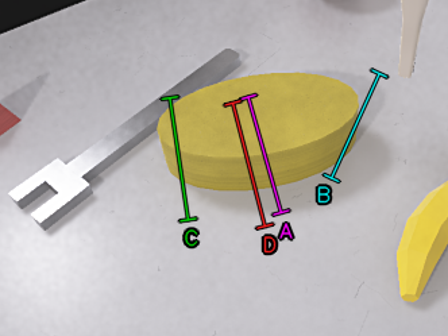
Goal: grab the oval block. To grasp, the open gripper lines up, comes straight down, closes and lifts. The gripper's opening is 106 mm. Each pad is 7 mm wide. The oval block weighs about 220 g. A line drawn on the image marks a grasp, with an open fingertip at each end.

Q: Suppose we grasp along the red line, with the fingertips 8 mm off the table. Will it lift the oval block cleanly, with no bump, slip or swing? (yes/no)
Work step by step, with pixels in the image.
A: Open fingertips: (232, 103) and (264, 226)
Way in: clear.
The fingers overlap it by 25 mm from their tips.
Width at the pads: 69 mm
Once gripped, the pads press on it about 5° from head-on.
Weight: about 220 g
Center of mass: (261, 129), 13 mm horizontally from the middle of where it's gripped
The pads can hold that.
Answer: yes
